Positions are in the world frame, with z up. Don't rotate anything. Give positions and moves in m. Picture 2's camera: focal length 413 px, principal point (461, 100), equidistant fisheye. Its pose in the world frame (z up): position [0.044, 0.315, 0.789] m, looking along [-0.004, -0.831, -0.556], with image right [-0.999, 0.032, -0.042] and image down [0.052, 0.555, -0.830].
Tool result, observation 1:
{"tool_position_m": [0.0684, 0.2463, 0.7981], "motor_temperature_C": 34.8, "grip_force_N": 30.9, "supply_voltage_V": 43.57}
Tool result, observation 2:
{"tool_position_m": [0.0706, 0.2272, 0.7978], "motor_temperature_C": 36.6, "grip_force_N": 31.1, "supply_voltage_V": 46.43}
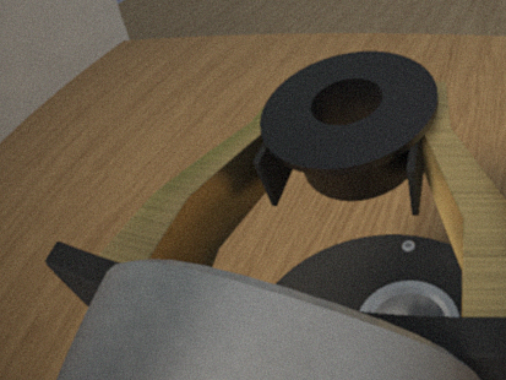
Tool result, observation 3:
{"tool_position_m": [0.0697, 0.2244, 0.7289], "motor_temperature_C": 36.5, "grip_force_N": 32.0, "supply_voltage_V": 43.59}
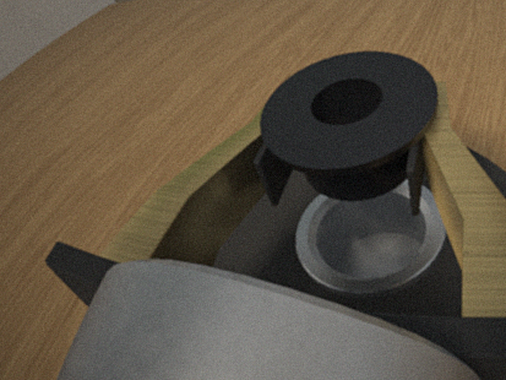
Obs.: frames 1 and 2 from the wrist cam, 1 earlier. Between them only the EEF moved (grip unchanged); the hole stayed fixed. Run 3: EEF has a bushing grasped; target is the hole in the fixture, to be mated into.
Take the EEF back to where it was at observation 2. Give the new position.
[0.0706, 0.2272, 0.7978]
